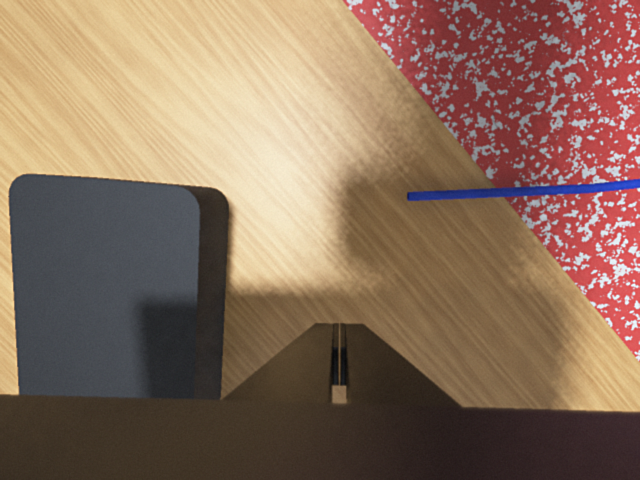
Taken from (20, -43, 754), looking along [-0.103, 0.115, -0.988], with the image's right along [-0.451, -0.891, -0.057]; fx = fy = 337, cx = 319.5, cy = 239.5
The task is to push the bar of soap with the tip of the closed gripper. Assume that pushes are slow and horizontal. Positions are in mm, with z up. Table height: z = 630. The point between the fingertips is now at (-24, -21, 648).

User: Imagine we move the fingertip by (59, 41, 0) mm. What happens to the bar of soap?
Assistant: It slides, and turns counterclockwise by about 30° (seen from above).
